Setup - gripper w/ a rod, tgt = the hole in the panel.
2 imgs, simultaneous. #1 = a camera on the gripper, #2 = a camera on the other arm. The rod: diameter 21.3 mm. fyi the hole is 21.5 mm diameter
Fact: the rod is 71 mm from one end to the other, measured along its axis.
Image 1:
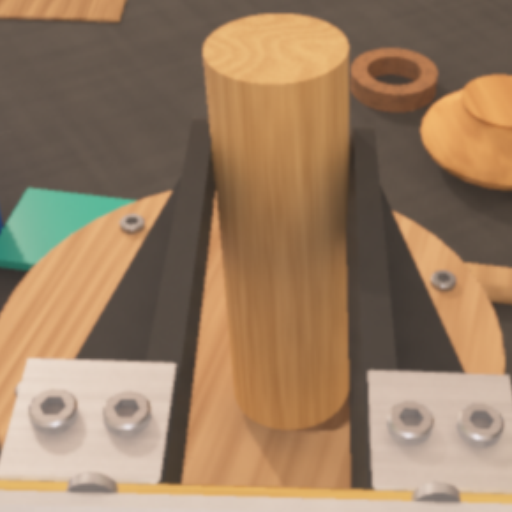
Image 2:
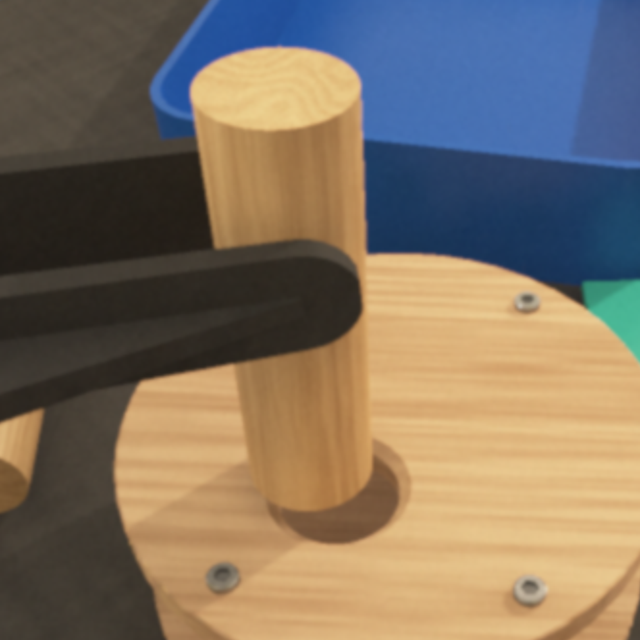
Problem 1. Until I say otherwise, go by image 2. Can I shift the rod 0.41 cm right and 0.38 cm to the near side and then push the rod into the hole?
Not yet. Tilt the rod's top 2 degrees to the near side, pivoting on its leading end. Then make that move, and slide it straight in.
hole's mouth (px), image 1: (312, 379)
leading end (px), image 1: (291, 385)
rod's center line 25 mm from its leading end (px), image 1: (286, 283)
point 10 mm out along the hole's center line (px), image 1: (313, 343)
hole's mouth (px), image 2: (338, 487)
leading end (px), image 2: (311, 464)
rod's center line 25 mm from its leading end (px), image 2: (301, 357)
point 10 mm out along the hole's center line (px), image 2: (334, 450)
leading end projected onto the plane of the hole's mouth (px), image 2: (313, 474)
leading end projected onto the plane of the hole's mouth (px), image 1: (291, 395)
